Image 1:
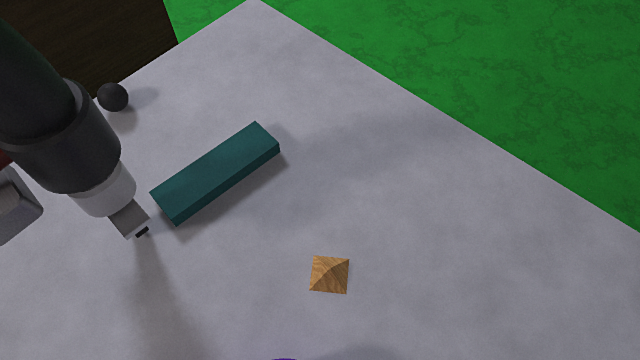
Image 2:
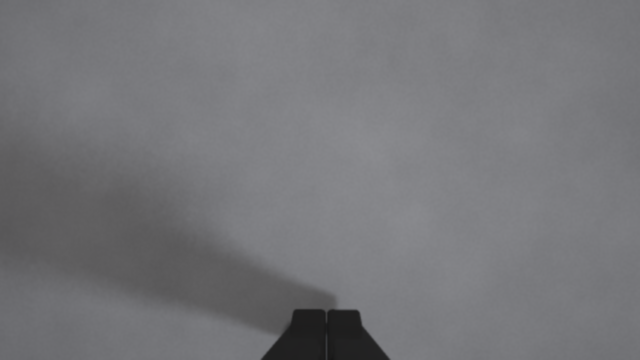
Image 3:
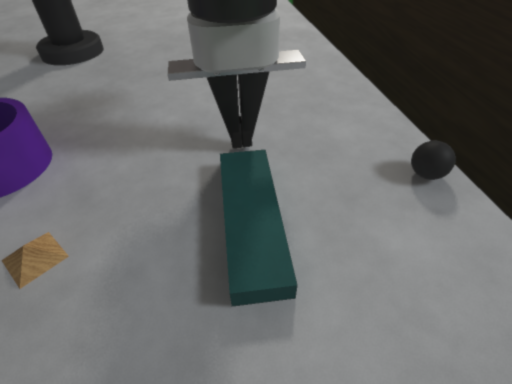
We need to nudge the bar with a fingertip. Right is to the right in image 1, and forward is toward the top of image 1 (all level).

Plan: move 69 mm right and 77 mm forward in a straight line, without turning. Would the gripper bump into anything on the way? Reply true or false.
true
